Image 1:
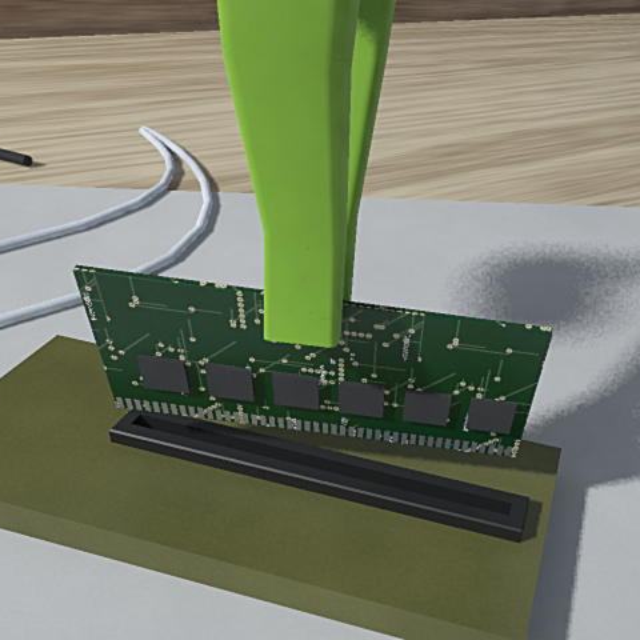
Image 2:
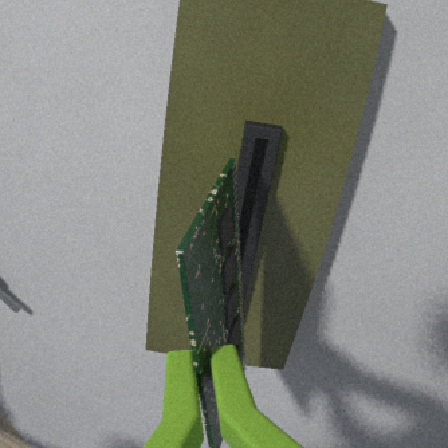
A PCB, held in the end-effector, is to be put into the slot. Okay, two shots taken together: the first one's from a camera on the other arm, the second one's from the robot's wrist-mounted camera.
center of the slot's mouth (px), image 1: (315, 462)
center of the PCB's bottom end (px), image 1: (319, 430)
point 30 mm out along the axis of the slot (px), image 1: (312, 357)
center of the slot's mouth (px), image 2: (236, 266)
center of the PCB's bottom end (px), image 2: (239, 284)
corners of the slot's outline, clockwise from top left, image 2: (255, 138), (268, 140), (222, 355), (212, 354)
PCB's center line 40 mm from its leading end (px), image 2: (201, 381)
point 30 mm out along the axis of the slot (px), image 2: (232, 328)
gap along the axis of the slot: 8.7 mm
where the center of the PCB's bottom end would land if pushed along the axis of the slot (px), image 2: (240, 267)
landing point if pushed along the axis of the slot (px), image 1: (319, 458)
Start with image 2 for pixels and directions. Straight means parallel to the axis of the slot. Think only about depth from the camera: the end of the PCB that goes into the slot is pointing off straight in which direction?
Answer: Toward the camera
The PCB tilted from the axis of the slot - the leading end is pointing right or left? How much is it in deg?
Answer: right, 12 deg
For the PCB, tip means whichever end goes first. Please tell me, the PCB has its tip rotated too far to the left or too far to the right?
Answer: Too far to the right.
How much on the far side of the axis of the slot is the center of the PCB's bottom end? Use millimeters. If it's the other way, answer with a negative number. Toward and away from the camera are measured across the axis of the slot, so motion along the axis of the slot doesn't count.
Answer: 0.7
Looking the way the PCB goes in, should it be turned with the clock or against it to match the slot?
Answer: With it
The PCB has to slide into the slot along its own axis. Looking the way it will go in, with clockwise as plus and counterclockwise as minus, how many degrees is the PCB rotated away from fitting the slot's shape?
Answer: -11°
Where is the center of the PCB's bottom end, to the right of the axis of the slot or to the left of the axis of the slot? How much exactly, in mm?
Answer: right, 1.4 mm
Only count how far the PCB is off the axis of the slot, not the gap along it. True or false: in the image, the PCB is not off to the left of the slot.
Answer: True
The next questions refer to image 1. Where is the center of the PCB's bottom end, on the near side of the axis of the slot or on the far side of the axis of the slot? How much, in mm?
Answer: far side, 1.1 mm
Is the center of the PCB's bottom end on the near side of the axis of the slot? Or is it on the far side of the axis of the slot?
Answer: far side
